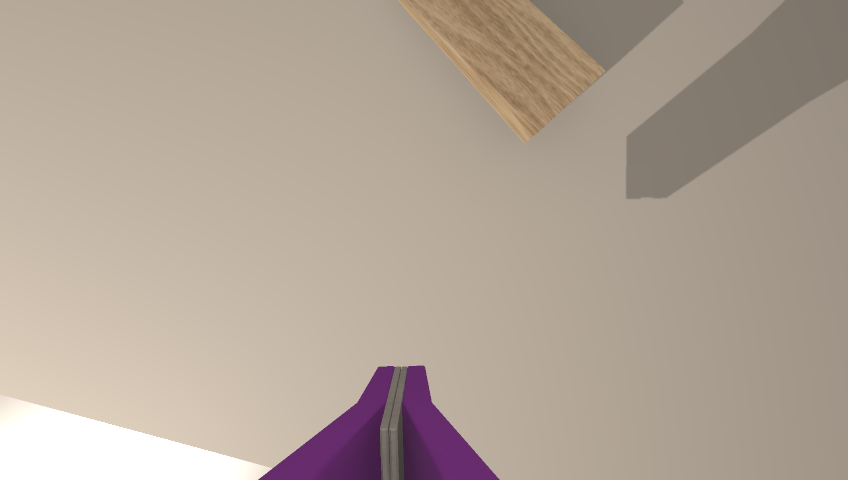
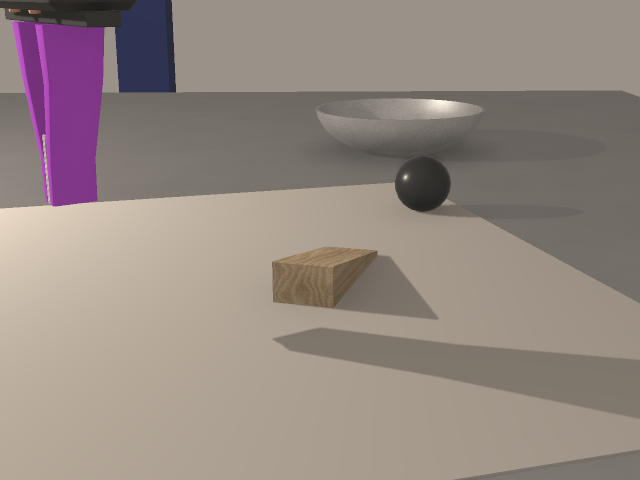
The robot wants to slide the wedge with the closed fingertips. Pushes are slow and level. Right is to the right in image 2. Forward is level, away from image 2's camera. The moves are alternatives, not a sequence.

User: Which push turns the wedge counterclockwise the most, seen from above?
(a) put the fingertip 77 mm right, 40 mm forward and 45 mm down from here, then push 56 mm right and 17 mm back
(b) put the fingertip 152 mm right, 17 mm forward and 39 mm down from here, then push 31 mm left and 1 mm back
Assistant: (a)

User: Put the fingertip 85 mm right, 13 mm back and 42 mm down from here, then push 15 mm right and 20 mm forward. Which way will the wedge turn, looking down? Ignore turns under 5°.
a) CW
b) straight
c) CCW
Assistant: b

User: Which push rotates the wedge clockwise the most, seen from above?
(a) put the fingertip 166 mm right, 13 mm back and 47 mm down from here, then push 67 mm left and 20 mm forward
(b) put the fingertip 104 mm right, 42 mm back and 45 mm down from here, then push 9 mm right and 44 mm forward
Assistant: (a)

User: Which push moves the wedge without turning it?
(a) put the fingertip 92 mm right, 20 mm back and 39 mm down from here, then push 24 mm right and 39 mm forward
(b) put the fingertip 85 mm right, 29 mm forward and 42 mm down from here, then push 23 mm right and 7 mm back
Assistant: (a)

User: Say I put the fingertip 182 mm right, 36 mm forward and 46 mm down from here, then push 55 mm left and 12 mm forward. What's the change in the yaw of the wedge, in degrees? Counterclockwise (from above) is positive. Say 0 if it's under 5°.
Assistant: 27

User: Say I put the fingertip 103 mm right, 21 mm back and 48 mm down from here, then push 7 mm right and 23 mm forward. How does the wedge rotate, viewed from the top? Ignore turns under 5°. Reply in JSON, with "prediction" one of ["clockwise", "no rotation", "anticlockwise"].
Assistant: {"prediction": "no rotation"}
